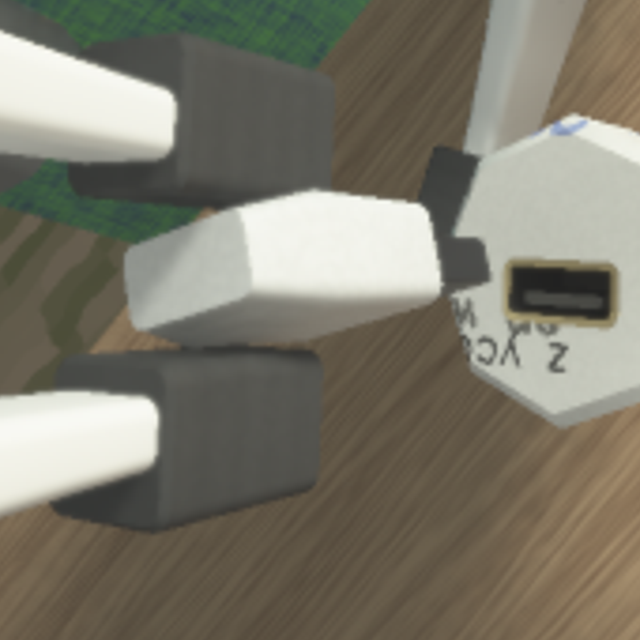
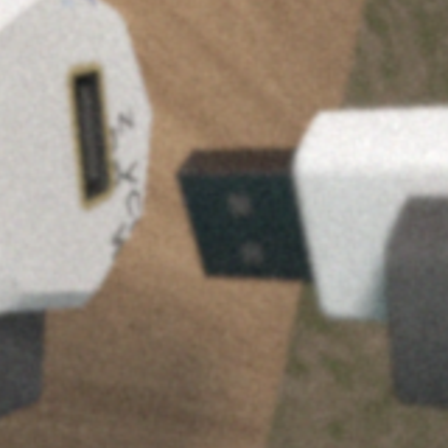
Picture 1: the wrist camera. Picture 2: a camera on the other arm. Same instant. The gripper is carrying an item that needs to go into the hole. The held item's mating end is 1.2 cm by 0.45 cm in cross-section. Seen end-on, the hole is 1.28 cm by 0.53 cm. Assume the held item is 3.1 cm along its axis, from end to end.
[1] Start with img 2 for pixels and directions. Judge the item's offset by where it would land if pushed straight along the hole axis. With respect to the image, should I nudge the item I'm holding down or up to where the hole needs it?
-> up
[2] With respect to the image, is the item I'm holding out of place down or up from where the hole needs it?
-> down
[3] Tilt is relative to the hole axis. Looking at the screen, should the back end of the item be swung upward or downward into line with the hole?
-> downward
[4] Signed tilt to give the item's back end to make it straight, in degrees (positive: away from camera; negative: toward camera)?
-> +2°
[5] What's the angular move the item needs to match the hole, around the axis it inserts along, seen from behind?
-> 17 degrees clockwise
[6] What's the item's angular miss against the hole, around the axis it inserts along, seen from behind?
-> 17 degrees counterclockwise
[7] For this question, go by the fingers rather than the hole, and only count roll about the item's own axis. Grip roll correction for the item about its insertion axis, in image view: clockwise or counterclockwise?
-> clockwise
